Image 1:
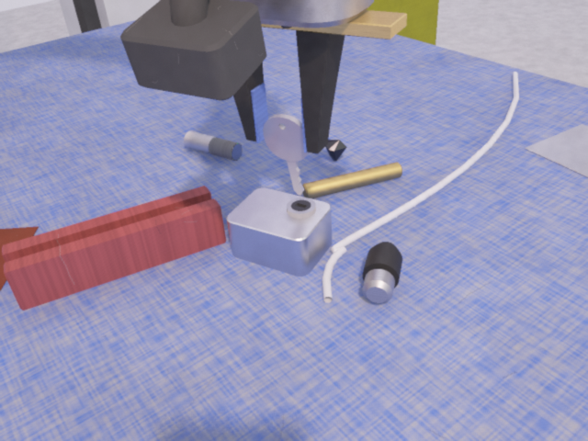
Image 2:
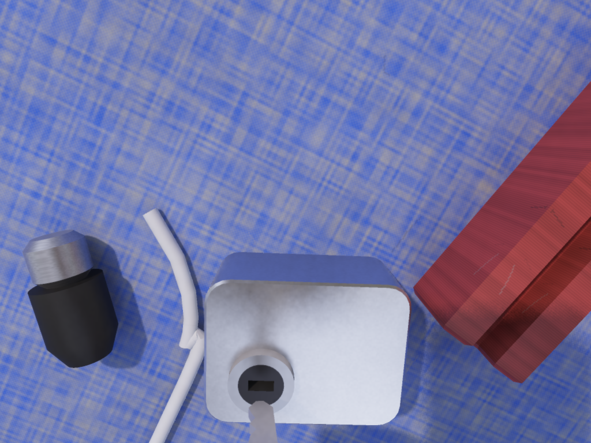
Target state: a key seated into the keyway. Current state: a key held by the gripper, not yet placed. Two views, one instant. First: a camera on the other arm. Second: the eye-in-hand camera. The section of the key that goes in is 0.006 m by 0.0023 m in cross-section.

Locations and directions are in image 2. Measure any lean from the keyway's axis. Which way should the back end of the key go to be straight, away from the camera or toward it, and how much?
Away from the camera, 7 degrees.

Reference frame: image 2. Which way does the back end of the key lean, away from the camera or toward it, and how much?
Toward the camera, 7 degrees.

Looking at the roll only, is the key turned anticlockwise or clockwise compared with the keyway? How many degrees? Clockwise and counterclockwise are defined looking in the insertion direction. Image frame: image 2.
0 deg

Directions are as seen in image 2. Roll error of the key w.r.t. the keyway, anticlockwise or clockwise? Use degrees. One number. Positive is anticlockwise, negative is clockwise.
0

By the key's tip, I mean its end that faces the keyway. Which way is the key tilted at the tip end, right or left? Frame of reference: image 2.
Left

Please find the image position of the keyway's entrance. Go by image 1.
(301, 205)

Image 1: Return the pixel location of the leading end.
(300, 193)

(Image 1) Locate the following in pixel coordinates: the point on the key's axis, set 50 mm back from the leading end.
(282, 118)

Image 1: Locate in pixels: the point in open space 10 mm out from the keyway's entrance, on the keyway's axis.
(300, 191)

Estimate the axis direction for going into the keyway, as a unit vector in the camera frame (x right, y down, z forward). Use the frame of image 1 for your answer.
[0.06, 0.82, 0.57]

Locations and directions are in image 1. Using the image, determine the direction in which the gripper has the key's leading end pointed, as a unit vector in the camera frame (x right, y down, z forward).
[0.19, 0.77, 0.61]

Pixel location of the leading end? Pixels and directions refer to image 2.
(259, 405)

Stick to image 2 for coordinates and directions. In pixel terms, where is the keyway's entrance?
(260, 385)

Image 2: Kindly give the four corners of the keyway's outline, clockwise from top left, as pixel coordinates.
(248, 380), (274, 380), (273, 391), (247, 390)

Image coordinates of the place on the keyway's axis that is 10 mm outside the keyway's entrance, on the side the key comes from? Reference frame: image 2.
(258, 409)

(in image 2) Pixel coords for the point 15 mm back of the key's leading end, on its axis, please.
(262, 442)

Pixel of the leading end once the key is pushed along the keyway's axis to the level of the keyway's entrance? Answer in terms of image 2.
(261, 386)

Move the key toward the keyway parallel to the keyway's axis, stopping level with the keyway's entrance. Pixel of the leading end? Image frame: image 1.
(301, 205)

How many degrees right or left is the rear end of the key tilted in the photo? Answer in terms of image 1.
8° left.

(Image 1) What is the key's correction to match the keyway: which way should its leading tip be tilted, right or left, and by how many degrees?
Left, 8 degrees
